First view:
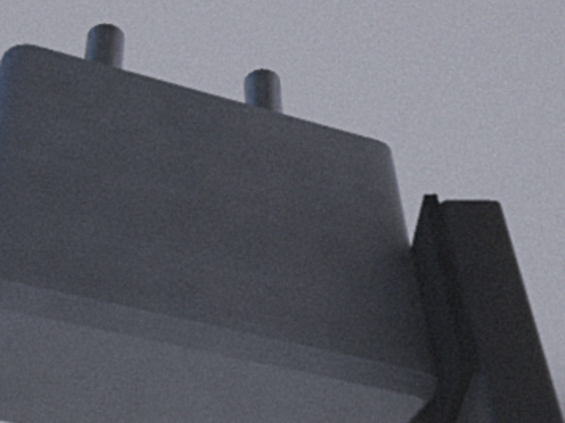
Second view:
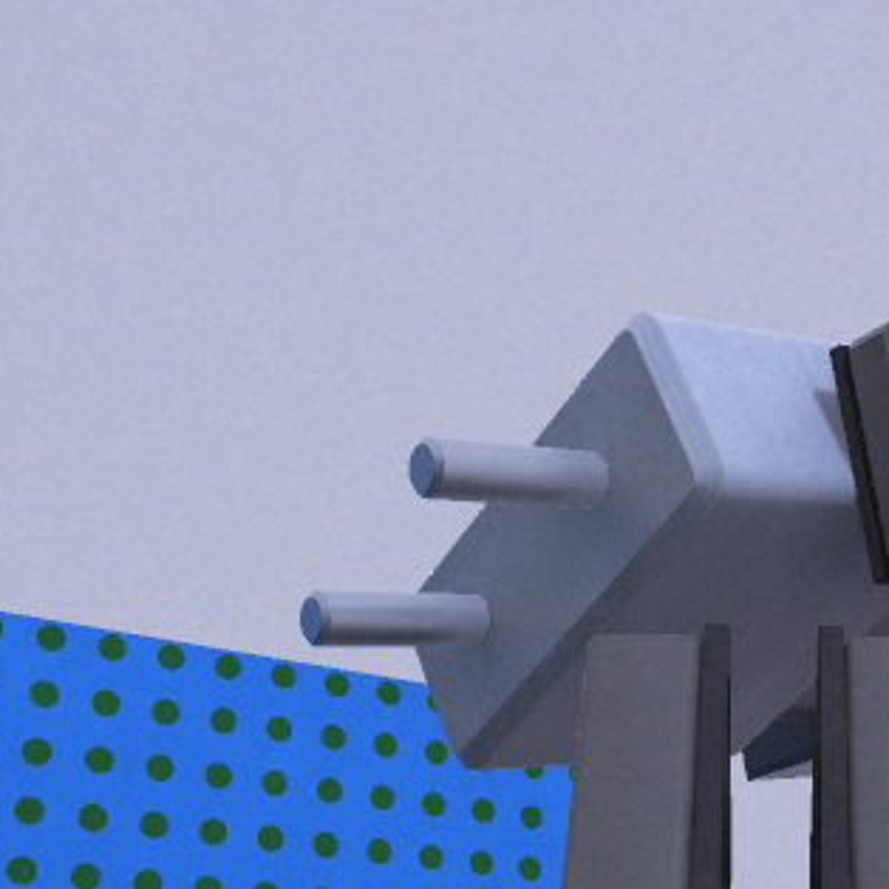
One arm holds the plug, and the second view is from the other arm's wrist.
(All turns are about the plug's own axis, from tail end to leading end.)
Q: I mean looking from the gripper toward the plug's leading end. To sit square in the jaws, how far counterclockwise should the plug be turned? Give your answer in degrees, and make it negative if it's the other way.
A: 18.5
